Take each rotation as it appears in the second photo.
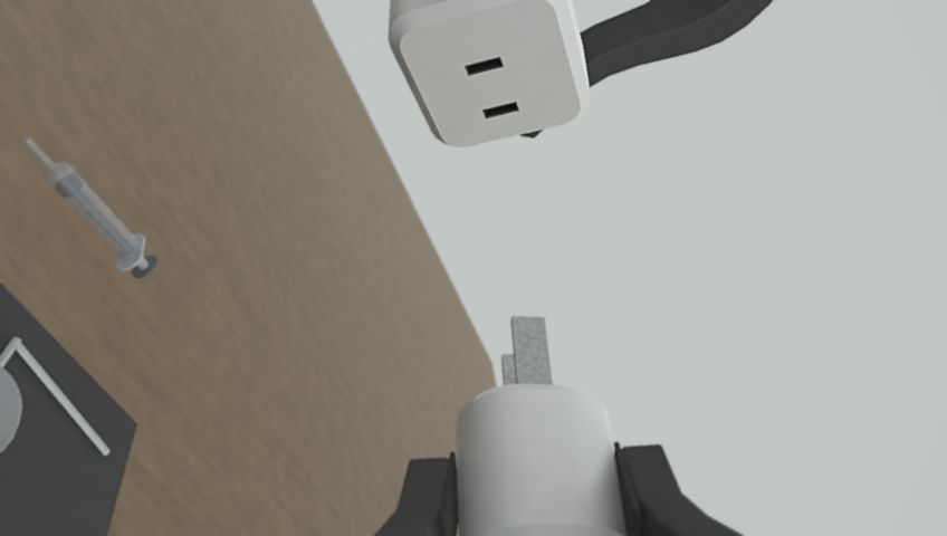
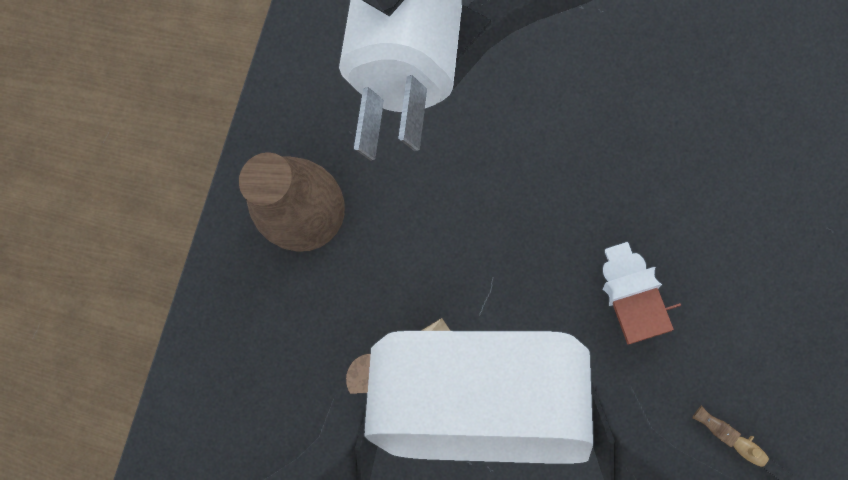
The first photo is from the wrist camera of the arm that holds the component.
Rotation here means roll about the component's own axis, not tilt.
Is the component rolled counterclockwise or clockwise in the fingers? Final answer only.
counterclockwise

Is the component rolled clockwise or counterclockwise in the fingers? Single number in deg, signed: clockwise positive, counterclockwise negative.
-12
